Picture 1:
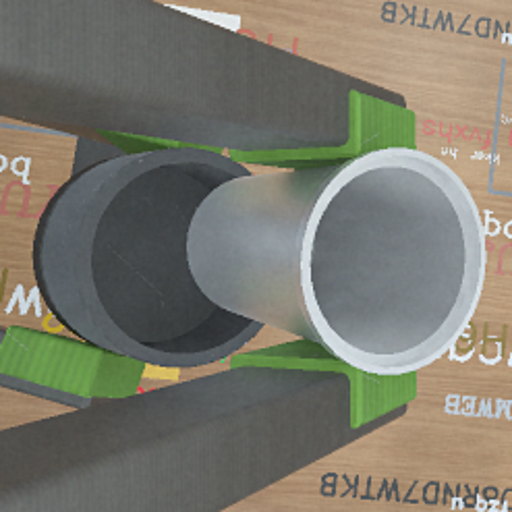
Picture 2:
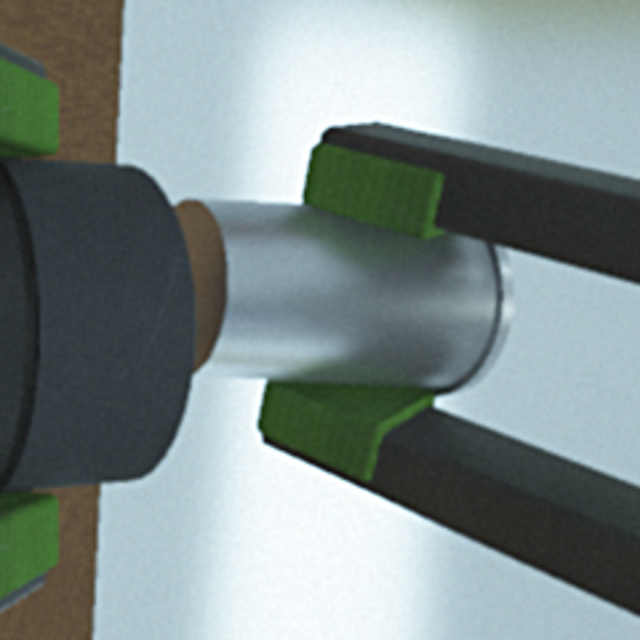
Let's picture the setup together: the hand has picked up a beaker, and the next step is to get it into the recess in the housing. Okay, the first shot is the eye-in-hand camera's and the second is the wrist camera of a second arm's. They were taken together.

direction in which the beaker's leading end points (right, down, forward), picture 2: [-0.92, -0.03, -0.39]

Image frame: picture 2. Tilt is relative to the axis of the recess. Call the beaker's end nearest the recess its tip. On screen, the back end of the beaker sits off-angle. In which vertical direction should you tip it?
Up

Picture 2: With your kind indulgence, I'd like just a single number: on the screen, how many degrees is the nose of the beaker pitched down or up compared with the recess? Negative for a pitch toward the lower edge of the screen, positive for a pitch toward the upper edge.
+2.0°
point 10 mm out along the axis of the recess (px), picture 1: (215, 259)
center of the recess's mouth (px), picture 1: (192, 257)
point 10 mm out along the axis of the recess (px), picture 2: (186, 321)
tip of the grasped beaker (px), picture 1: (255, 245)
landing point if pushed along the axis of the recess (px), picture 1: (224, 243)
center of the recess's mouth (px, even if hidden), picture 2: (121, 322)
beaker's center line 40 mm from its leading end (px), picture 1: (376, 258)
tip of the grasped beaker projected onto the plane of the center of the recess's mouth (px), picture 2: (105, 287)
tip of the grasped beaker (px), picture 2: (184, 287)

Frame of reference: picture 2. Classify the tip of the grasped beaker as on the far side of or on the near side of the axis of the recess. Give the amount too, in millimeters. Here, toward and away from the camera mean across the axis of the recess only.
far side, 5 mm
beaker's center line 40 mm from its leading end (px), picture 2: (407, 296)

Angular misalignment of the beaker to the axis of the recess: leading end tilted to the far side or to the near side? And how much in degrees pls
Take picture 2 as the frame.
far side, 1.4°

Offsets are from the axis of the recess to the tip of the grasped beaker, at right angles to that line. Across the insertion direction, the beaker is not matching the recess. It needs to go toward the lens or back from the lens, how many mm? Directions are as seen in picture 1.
Toward the lens, 6 mm.
